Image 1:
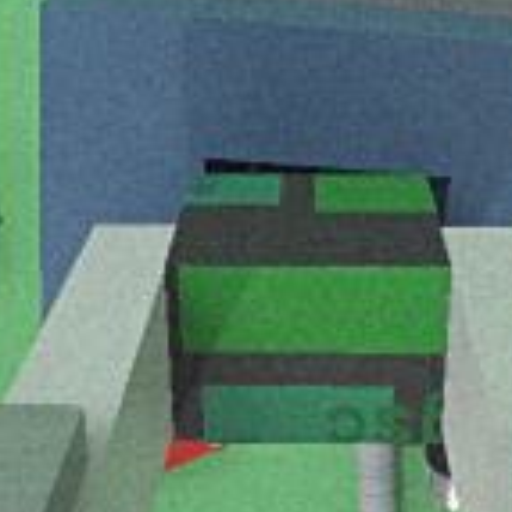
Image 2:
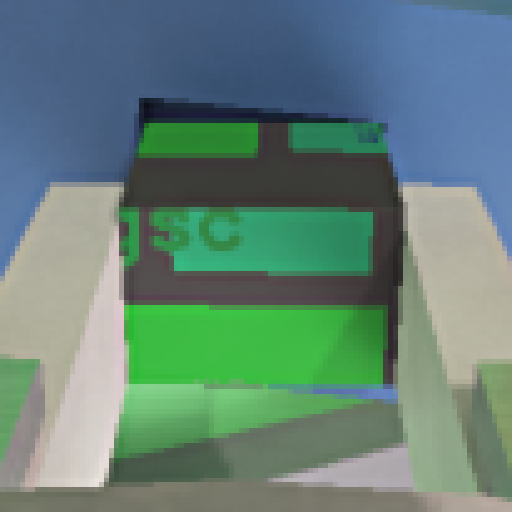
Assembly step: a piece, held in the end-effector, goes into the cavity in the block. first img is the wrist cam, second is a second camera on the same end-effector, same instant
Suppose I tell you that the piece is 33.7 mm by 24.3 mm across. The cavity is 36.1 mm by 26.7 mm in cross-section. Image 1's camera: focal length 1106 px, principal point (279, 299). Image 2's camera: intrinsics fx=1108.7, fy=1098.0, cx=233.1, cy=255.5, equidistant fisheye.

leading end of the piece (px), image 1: (308, 253)
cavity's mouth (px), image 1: (319, 253)
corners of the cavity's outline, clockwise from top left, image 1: (204, 157), (451, 177), (425, 341), (193, 324)
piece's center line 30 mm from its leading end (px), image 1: (307, 343)
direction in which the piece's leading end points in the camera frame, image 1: [0.03, -0.41, 0.91]
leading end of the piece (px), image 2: (263, 199)
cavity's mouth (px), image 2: (253, 194)
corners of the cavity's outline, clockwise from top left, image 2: (138, 97), (385, 123), (361, 287), (129, 261)
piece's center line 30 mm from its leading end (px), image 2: (261, 287)
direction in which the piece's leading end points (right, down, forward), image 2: [0.03, -0.41, 0.91]
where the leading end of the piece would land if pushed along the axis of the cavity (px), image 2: (263, 197)
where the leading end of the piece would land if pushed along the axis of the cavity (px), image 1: (308, 250)

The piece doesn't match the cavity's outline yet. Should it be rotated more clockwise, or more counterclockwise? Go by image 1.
It should be rotated more clockwise.

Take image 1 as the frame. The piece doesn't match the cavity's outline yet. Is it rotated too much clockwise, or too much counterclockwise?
It's rotated too much counterclockwise.

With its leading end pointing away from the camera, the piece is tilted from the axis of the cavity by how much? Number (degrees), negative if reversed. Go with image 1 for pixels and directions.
0.9

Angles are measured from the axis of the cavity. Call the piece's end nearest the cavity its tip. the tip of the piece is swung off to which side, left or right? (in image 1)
right

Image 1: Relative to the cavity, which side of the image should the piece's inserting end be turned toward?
Left

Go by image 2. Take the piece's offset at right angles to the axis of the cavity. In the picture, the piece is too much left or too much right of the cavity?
Too much right

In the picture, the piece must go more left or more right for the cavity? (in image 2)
More left

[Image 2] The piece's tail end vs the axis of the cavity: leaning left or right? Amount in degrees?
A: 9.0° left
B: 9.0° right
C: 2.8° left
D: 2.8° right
D

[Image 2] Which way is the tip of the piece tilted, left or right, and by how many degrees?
Left, 2.8 degrees
